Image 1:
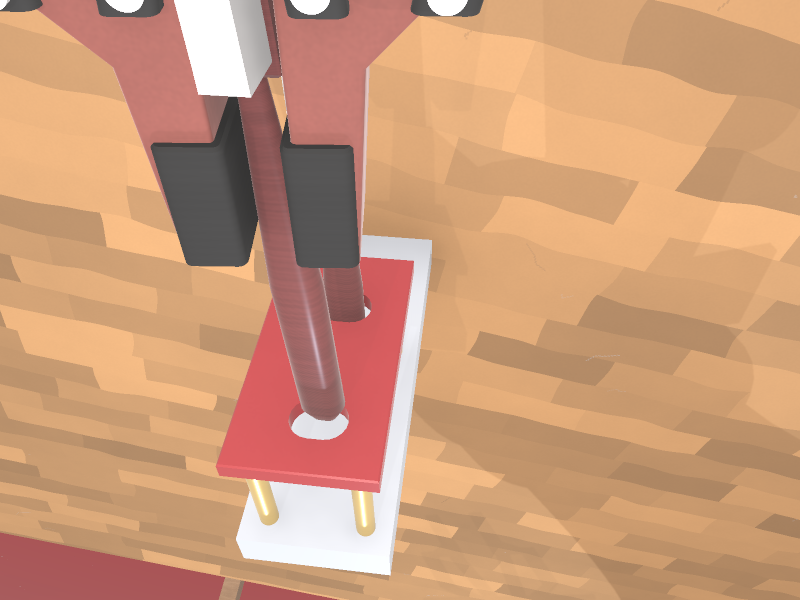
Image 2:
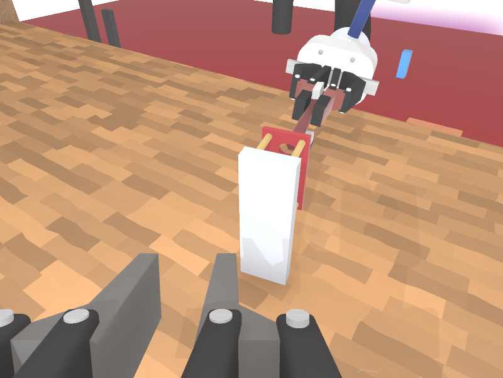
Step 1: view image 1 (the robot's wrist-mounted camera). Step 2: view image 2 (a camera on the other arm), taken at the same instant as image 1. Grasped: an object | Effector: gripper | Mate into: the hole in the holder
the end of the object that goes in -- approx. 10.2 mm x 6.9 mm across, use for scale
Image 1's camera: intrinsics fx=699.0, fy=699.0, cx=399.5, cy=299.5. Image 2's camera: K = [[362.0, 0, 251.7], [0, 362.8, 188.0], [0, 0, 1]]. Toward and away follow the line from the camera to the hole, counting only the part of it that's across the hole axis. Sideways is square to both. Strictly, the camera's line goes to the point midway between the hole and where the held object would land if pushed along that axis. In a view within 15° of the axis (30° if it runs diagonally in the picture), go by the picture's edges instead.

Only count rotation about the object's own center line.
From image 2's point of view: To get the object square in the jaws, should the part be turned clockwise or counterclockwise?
Clockwise
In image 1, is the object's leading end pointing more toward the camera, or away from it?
Away
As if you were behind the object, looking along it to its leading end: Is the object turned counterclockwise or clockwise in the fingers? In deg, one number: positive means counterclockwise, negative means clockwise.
-9
